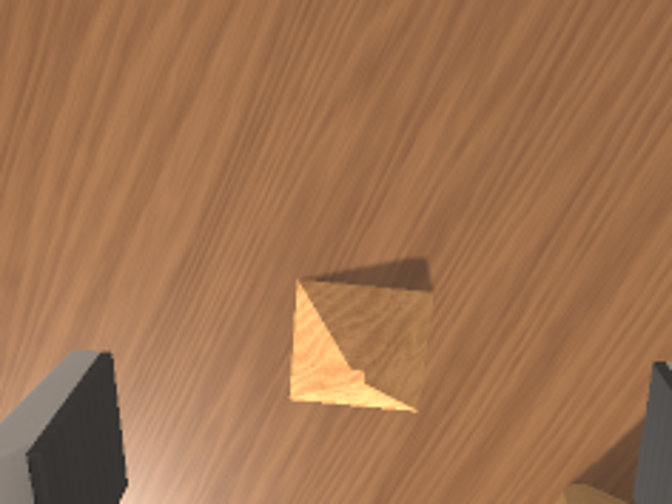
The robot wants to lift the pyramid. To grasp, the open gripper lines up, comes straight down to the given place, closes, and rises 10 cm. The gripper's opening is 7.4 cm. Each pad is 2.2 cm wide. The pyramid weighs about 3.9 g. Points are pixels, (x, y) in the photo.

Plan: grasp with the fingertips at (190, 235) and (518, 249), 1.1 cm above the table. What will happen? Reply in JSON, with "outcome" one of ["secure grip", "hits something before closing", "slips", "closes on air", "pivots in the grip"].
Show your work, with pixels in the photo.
Way in: clear.
Between the pads: nothing. They close 1.4 cm to the side of it.
Answer: {"outcome": "closes on air"}
